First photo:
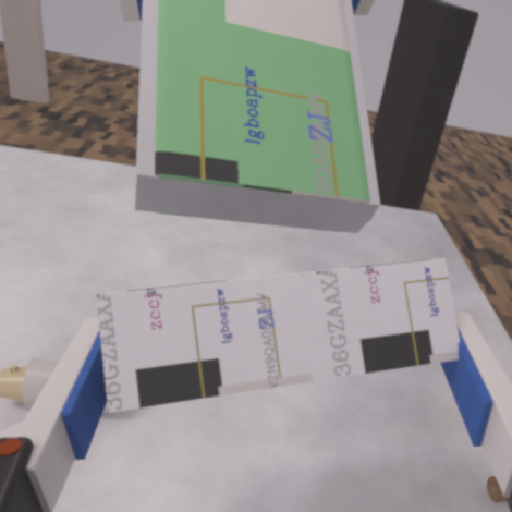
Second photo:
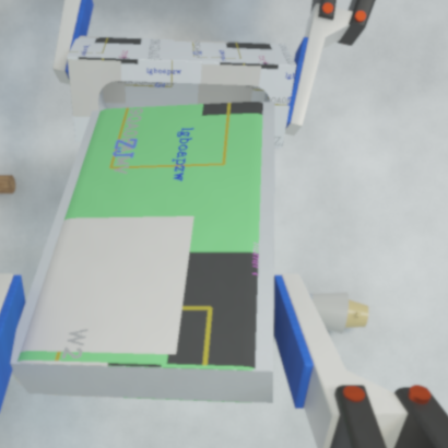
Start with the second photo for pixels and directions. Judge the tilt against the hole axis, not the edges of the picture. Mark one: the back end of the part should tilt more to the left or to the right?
right
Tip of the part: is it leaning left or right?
Right.
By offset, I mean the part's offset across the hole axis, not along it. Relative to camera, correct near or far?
Far
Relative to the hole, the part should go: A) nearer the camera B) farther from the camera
B
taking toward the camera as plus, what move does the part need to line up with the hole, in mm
-2.5 mm
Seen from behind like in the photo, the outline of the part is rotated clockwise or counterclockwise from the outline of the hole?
counterclockwise
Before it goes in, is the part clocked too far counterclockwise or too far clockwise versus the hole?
counterclockwise
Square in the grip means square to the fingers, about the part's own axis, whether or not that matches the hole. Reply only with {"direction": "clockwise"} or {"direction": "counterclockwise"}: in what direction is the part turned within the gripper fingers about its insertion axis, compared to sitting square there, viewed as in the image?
{"direction": "counterclockwise"}
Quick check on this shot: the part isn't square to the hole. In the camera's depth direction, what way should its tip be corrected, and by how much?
Away from the camera, 13°
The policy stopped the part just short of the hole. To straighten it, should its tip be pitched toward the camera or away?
Its tip should be pitched away from the camera.
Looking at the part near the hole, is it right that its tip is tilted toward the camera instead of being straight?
Yes
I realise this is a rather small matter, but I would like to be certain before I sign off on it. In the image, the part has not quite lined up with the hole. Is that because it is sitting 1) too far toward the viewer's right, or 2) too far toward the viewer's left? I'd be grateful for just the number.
2
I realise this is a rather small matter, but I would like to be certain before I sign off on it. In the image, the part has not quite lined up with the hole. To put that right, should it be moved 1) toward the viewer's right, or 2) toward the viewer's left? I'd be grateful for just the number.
1
